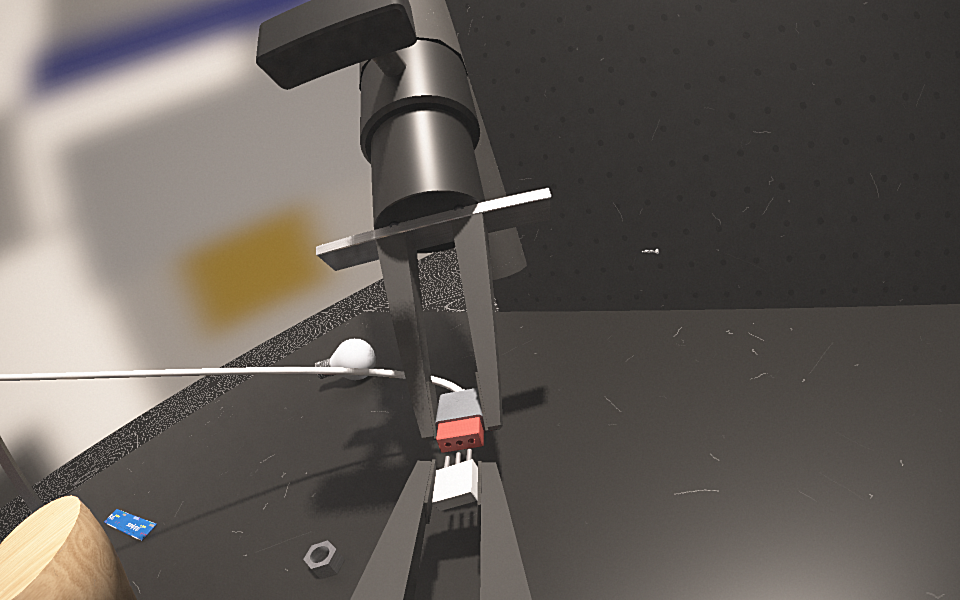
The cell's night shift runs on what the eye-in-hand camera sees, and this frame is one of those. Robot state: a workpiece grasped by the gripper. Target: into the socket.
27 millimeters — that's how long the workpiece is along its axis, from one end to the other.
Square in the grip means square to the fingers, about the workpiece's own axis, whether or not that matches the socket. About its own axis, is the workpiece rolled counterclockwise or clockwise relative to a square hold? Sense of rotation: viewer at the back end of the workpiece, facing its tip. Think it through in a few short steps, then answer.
Across its tip, its midline runs from [445, 458] to [471, 449]
Square in the fingers, that would run from [444, 453] to [472, 454]
So it's rolled about 26° counterclockwise
So: Counterclockwise
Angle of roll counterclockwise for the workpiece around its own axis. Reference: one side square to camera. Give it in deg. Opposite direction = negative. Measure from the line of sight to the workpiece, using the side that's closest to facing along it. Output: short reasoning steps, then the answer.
Across its tip, its midline runs from [445, 458] to [471, 449]
Square to the camera, that would run from [444, 452] to [472, 455]
So it's rolled about 30° counterclockwise
So: +30
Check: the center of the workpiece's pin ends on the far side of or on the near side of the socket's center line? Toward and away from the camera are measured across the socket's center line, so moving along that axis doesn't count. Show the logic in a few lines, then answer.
Tip at [458, 454], socket at [459, 443]
Gap along the axis ≈ 2.3 mm
Pushed straight in, it lands at [458, 450]
Its miss has a component of 7.6 px to the far side
Scale that way ≈ 1.77 px/mm
Offset = 7.6 / 1.77 = 4.3 mm
So: Far side
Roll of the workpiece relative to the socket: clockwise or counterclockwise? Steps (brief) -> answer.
Across its tip, its midline runs from [445, 458] to [471, 449]
Matched to the socket, that would run from [444, 456] to [472, 451]
So it's rolled about 12° counterclockwise
So: Counterclockwise
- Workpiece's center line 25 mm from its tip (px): [455, 498]
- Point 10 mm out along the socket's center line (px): [458, 459]
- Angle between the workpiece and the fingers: 7 degrees
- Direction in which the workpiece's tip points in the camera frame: [0.01, -0.35, 0.94]
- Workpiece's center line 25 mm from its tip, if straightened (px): [455, 498]
